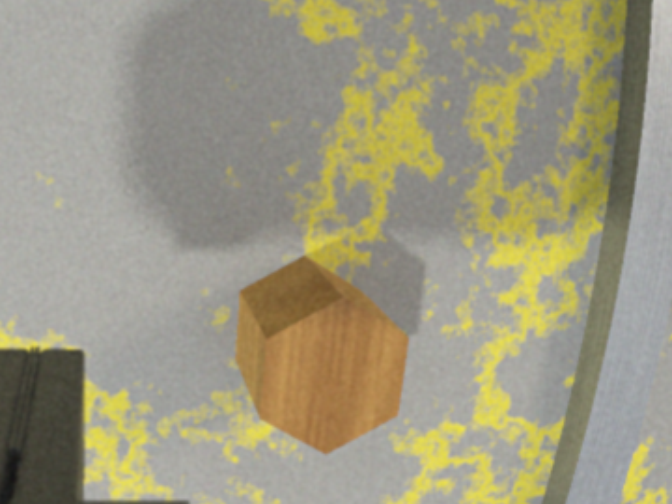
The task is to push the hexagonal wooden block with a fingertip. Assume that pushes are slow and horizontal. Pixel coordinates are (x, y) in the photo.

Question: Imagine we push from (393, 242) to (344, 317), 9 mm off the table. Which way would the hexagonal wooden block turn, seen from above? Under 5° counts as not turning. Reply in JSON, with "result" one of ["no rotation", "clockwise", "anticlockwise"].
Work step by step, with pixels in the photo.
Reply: In the photo, it goes mostly down.
The center of mass is at (315, 350). Projected to the push's height, it's at (306, 336).
The push's line passes right of the center of mass.
Pushing down, right of the center of mass, turns it clockwise.
Answer: {"result": "clockwise"}
